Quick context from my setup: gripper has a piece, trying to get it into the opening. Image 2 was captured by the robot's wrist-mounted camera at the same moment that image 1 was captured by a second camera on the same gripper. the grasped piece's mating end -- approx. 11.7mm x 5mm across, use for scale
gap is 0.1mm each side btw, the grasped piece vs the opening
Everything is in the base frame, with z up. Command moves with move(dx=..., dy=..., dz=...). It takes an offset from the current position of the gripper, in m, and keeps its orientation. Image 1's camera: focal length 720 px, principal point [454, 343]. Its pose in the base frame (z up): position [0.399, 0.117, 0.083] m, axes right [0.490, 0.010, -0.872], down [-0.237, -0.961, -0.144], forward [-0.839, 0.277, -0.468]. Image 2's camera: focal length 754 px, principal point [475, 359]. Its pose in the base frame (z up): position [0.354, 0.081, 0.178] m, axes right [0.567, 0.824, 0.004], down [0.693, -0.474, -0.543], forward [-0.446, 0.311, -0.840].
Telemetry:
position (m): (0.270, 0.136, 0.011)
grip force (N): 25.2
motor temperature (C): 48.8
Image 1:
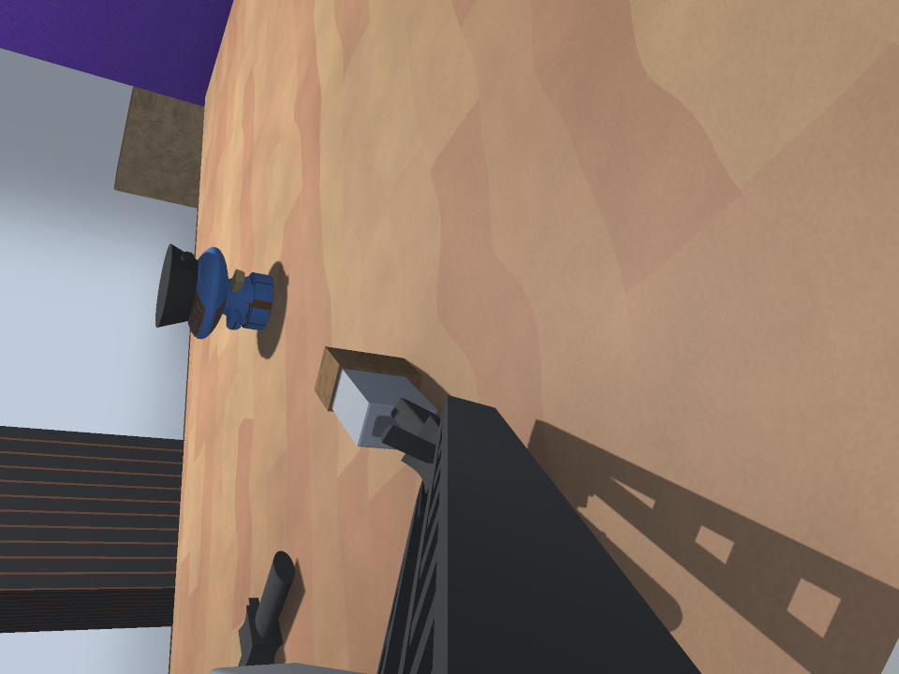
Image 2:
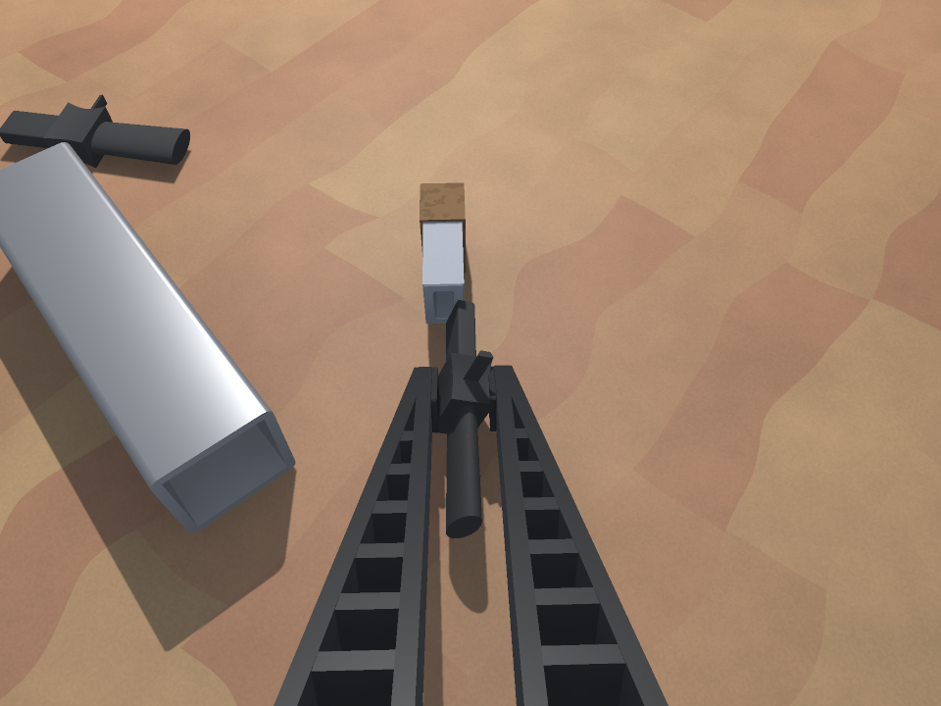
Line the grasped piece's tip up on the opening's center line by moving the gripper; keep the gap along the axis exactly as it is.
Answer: move(dx=-0.002, dy=-0.004, dz=0.002)
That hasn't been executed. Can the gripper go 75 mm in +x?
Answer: move(dx=0.075, dy=0.000, dz=0.000)
